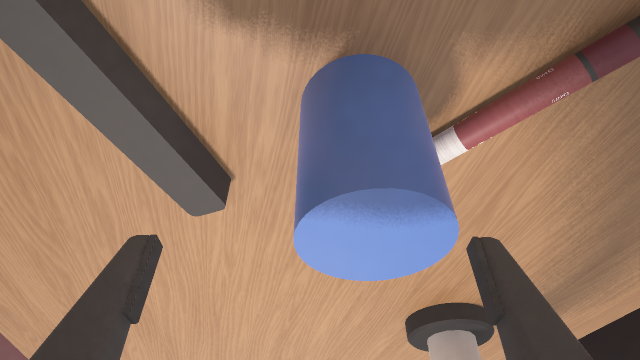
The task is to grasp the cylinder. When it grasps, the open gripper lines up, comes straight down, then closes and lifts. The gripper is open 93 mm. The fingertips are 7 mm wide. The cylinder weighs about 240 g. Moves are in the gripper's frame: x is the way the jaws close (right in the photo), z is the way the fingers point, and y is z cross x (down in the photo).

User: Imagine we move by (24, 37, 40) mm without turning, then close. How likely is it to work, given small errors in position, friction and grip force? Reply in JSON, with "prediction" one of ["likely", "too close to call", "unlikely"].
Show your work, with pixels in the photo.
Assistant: Open fingertips: (263, 210) and (472, 212)
Their height above the table: 64 mm
Way in: clear.
The fingers overlap it by 22 mm from their tips.
Width at the pads: 61 mm
Once gripped, the pads press on it about 10° from head-on.
Weight: about 240 g
Center of mass: (365, 163), 9 mm horizontally from the middle of where it's gripped
The pads can hold that.
Answer: {"prediction": "likely"}
